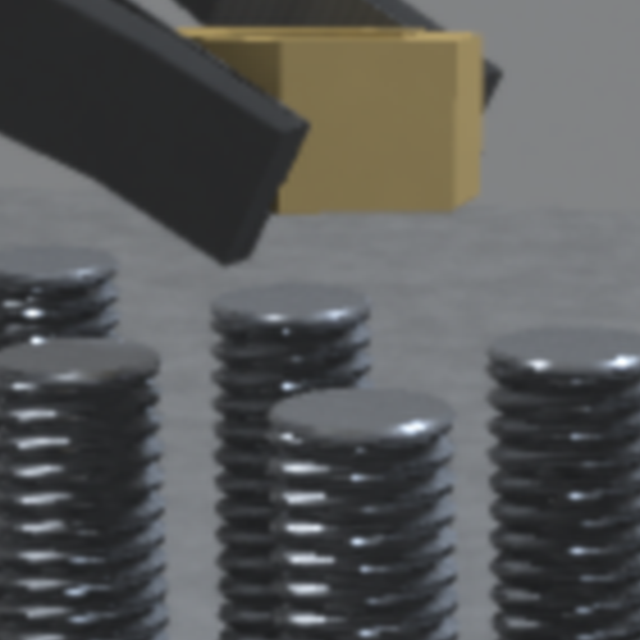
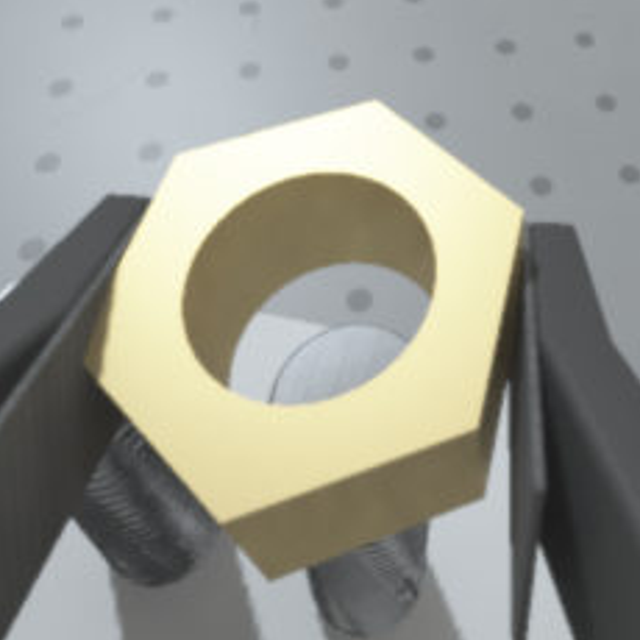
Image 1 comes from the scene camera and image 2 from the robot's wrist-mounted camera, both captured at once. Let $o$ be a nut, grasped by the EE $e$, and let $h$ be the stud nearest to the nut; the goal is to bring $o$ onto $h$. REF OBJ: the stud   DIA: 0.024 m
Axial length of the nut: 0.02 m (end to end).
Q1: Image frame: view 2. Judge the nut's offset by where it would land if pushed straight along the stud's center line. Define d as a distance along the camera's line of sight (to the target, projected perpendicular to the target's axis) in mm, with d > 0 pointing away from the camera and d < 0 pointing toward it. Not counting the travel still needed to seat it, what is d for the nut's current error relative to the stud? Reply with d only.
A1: -5.8
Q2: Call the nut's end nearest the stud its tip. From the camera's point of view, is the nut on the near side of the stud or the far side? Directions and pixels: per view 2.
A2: The near side.
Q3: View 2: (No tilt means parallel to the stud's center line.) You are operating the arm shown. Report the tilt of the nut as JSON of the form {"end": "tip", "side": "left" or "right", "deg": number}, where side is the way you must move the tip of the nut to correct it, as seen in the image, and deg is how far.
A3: {"end": "tip", "side": "left", "deg": 6}
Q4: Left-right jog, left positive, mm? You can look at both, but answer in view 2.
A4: -1.0 mm
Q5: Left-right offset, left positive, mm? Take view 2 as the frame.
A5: 1.0 mm
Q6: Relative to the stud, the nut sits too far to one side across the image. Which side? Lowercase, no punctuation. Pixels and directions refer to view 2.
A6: left
